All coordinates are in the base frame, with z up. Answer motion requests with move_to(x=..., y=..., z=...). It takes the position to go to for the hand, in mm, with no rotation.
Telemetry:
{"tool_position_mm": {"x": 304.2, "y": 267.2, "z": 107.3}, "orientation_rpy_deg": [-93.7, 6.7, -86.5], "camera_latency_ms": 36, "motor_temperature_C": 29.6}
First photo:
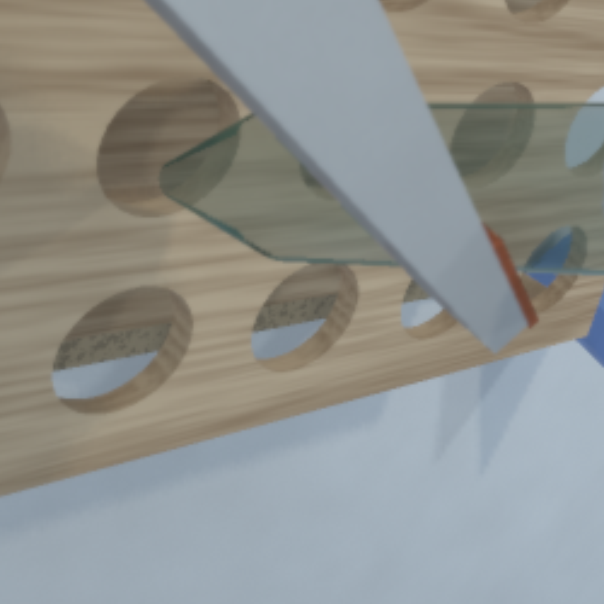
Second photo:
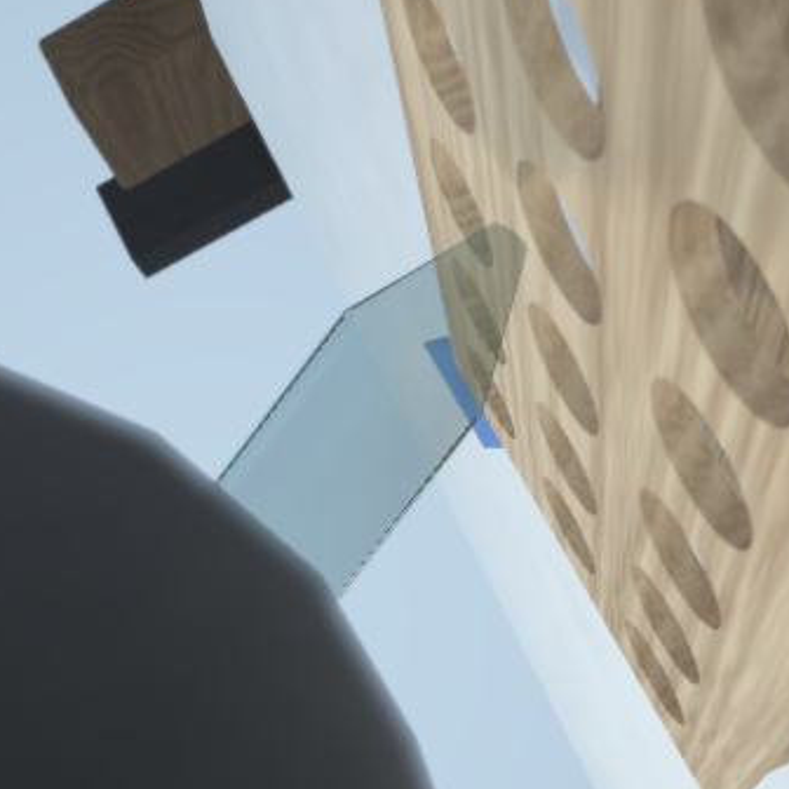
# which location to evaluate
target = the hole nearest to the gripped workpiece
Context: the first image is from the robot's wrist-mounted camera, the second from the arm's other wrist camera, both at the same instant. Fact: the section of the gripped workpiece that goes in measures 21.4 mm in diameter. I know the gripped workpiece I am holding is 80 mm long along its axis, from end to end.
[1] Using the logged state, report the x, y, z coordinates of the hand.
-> {"x": 304.2, "y": 267.2, "z": 107.3}
